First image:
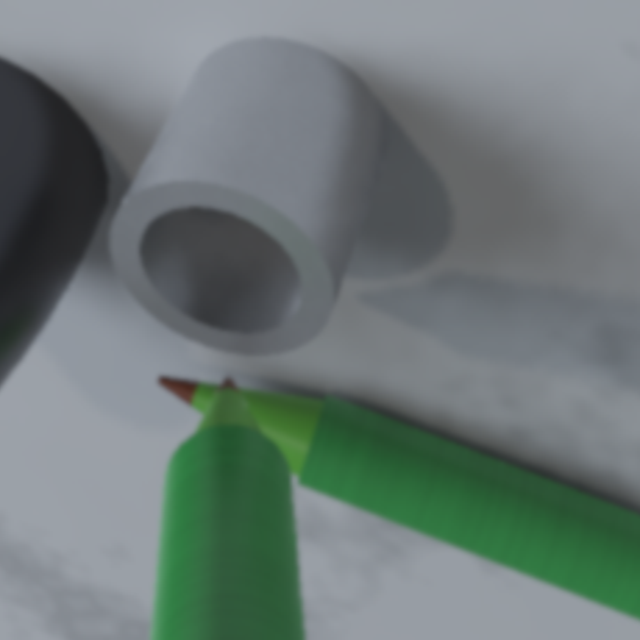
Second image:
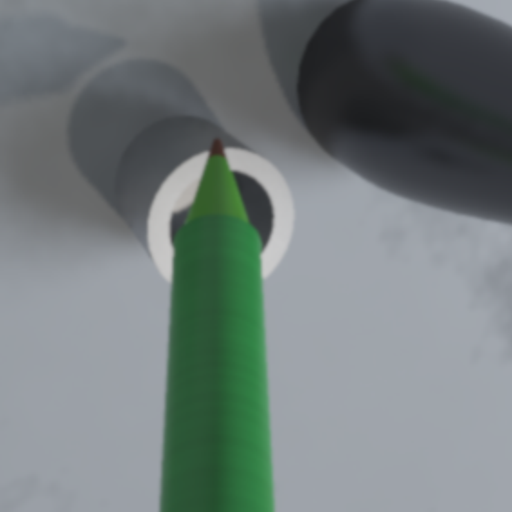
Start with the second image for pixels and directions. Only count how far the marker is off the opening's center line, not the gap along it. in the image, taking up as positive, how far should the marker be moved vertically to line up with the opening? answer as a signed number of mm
-19.0 mm
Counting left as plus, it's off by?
2.2 mm
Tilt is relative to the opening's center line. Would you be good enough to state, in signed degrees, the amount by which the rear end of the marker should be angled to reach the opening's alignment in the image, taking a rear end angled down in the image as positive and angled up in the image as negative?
-26°
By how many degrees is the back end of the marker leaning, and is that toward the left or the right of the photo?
16°, toward the left.
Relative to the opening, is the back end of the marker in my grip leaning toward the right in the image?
No
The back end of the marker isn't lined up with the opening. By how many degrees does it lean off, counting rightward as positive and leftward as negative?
-16°
